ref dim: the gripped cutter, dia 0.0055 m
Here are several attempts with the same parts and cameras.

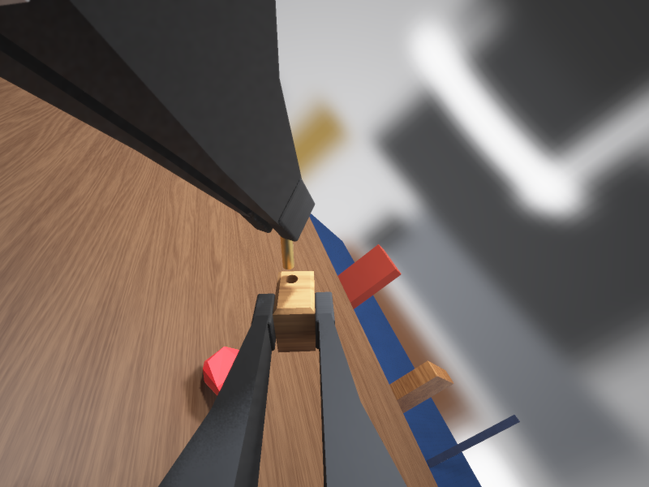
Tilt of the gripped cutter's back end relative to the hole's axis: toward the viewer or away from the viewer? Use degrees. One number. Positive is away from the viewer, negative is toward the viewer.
+0.8
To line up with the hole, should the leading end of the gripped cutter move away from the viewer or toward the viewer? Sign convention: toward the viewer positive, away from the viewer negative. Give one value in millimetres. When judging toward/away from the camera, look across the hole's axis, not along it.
+2.1
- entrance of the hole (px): (291, 279)

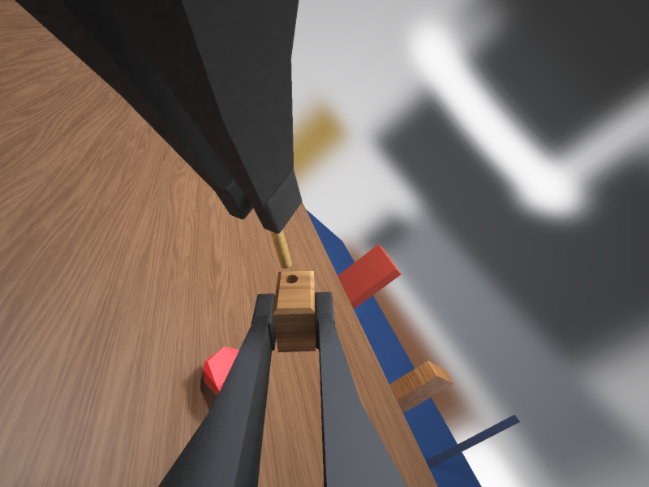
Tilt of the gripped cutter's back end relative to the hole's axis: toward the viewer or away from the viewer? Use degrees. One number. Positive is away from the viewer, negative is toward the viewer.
+13.1
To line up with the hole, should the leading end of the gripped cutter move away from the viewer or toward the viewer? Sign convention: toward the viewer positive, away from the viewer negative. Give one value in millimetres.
-2.4
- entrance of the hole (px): (291, 279)

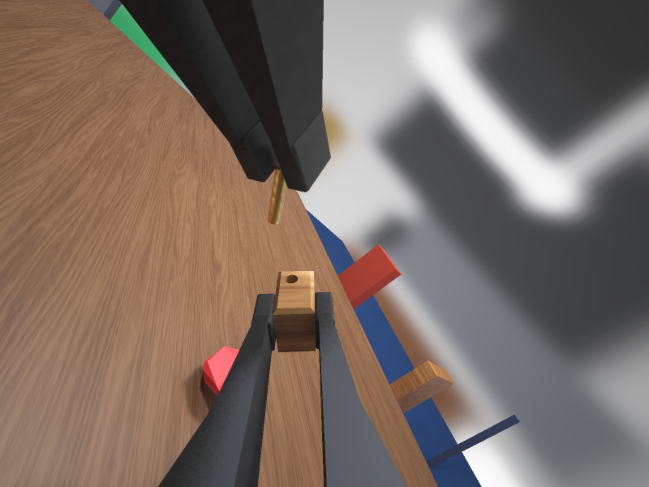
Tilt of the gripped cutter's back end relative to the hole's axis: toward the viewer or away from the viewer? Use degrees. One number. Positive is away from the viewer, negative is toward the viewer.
-15.2
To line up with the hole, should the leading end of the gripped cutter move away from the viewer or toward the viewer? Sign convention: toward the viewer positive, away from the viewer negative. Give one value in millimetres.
+4.7
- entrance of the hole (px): (291, 279)

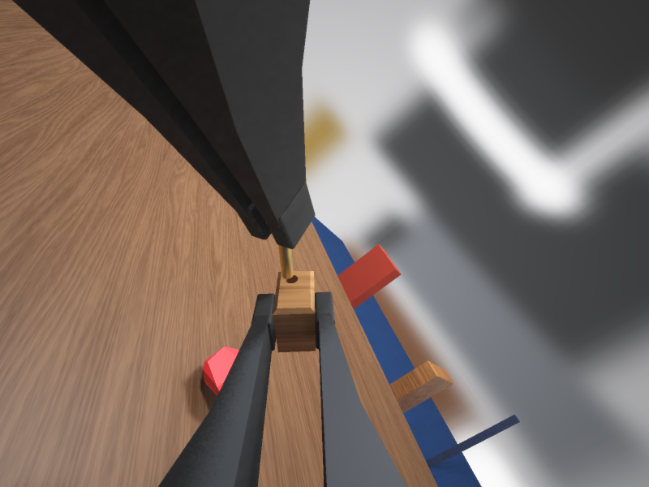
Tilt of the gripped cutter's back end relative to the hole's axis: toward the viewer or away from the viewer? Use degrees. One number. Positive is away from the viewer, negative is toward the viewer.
0.0
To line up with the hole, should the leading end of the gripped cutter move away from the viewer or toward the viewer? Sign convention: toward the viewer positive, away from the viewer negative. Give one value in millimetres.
-3.5
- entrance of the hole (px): (291, 279)

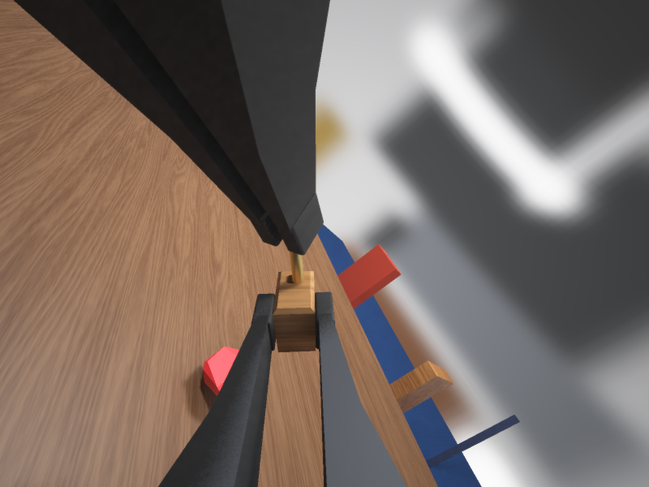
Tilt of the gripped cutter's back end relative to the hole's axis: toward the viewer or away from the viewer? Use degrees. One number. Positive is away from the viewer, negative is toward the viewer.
+1.8
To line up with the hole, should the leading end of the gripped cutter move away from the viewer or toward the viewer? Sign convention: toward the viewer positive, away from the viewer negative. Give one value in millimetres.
-1.9
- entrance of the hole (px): (291, 279)

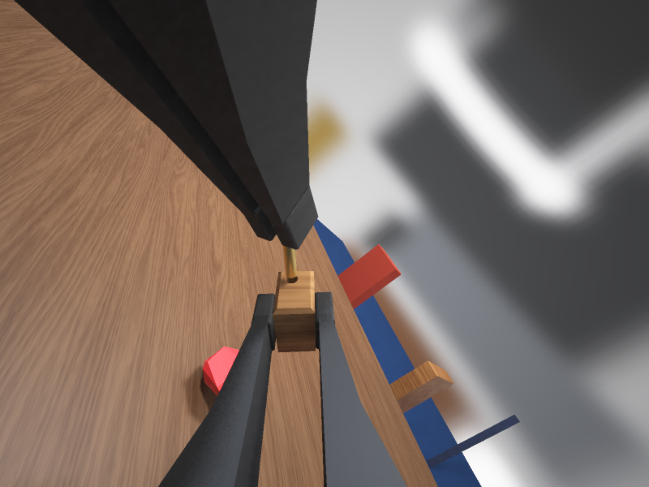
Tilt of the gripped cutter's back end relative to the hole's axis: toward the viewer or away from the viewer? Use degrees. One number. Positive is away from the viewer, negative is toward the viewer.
0.0
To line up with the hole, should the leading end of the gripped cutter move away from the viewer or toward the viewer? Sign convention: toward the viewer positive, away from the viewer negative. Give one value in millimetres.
0.0
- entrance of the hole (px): (291, 279)
